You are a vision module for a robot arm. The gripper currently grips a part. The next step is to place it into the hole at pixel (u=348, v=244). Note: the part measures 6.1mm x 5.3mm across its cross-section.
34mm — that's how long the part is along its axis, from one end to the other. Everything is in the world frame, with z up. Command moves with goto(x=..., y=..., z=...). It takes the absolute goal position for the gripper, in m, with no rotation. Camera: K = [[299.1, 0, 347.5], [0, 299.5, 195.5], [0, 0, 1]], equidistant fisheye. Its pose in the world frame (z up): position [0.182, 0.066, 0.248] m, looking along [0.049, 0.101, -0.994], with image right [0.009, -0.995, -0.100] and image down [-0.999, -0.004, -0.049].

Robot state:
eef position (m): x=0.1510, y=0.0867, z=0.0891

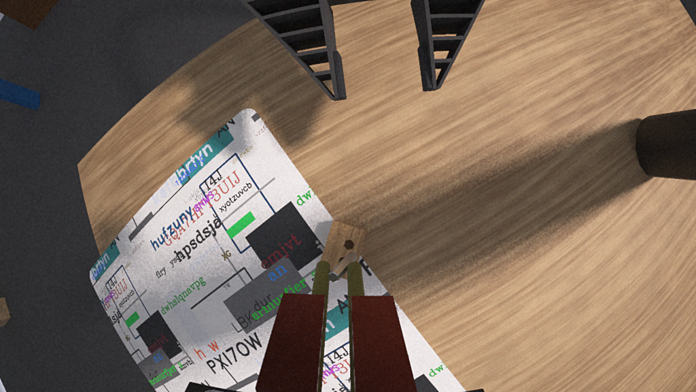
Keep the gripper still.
goto(x=0.1510, y=0.0867, z=0.0891)
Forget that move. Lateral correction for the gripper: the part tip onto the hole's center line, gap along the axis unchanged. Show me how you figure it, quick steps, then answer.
Now at x=0.1510, y=0.0867, z=0.0891
Move by x=0.0052, y=0.0038, z=0.0000
x: 0.1510 + 0.0052 = 0.1562
y: 0.0867 + 0.0038 = 0.0905
z: 0.0891 + 0.0000 = 0.0891
So: goto(x=0.1562, y=0.0905, z=0.0891)
